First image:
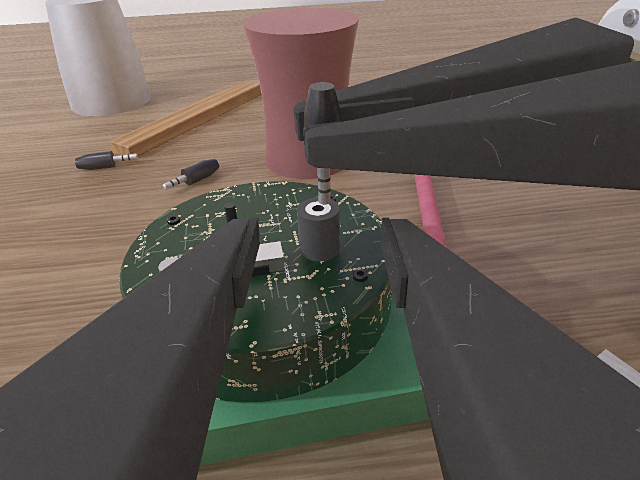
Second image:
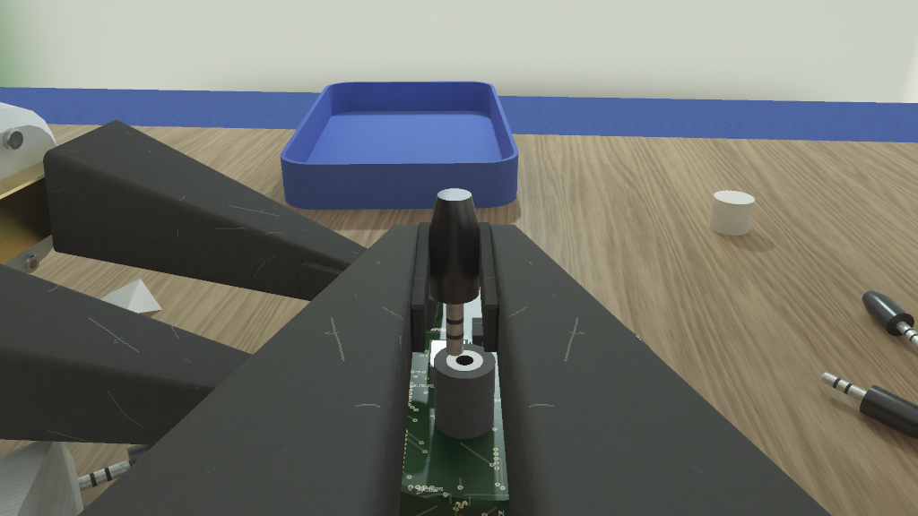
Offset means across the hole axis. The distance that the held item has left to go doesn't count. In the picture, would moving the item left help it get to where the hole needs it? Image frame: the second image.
No

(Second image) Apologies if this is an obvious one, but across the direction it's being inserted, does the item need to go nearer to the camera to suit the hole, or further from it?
further

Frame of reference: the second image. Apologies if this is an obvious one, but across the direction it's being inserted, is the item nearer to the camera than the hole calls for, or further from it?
nearer
